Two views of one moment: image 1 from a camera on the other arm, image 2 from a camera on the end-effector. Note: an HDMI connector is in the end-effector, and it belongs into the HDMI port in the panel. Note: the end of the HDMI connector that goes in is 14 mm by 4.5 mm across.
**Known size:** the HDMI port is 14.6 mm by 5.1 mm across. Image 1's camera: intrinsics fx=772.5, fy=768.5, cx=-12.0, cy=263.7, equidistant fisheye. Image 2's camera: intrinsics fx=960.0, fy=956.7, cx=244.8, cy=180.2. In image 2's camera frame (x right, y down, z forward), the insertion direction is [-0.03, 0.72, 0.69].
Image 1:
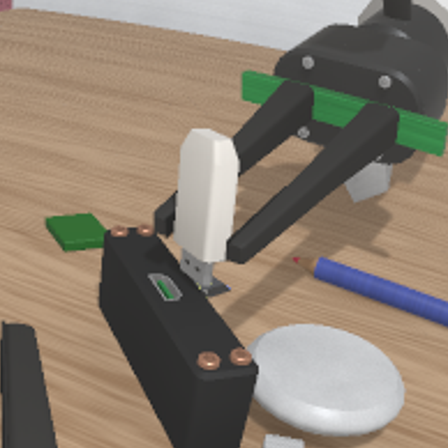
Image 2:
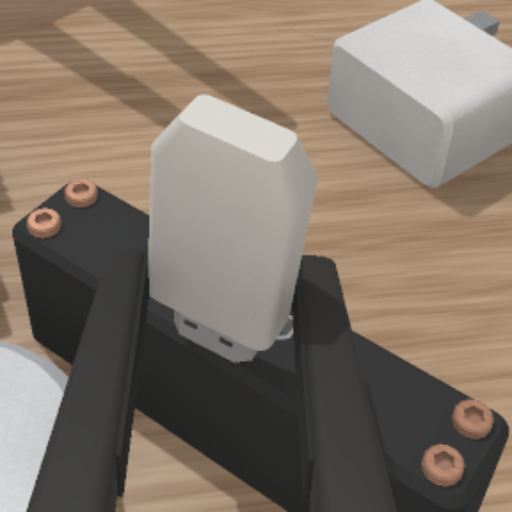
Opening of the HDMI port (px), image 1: (166, 286)
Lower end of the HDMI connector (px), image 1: (197, 277)
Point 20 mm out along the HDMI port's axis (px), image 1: (173, 228)
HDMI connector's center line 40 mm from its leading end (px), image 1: (209, 151)
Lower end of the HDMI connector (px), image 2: (213, 338)
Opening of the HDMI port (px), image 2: (251, 311)
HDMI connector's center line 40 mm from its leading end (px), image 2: (234, 157)
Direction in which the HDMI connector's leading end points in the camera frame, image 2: [-0.09, 0.69, 0.72]
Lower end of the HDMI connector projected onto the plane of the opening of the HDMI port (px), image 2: (213, 349)
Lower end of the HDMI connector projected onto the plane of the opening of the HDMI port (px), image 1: (195, 285)

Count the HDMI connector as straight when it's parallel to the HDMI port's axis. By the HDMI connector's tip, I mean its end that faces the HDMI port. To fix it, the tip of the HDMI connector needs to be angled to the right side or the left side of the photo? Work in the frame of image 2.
It needs to be angled to the right side.

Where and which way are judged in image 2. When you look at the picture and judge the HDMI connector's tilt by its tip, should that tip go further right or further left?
The tip should go further right.

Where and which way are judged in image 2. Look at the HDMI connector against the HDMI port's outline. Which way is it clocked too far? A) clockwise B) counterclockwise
B

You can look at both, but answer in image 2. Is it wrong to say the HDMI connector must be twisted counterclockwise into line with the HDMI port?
Yes

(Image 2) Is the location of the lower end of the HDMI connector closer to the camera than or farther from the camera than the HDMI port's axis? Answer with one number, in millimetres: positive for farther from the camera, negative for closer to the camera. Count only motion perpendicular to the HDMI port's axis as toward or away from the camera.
-8

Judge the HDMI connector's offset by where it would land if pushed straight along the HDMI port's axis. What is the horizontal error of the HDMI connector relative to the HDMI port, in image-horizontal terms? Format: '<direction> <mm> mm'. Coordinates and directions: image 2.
left 6 mm

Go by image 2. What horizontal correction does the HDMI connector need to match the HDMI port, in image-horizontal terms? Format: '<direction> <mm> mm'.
right 6 mm

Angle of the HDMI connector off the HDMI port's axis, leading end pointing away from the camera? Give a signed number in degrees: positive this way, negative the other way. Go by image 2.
3

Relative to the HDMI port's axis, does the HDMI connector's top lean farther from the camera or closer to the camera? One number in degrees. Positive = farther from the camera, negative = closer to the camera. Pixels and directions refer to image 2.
-3
